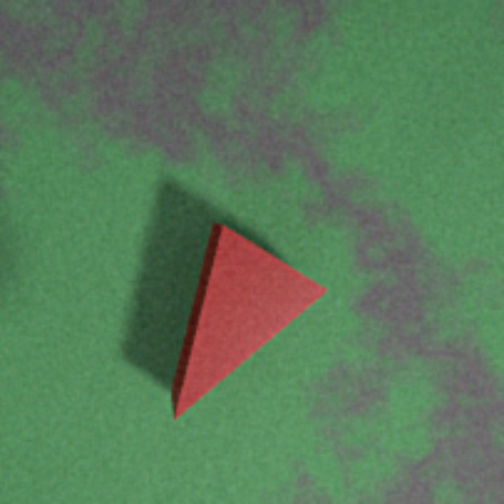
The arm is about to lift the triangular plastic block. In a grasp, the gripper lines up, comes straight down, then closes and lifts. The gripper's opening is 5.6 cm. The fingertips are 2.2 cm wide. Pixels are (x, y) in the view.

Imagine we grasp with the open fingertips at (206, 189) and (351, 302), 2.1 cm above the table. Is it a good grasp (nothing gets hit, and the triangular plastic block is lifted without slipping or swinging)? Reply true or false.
true
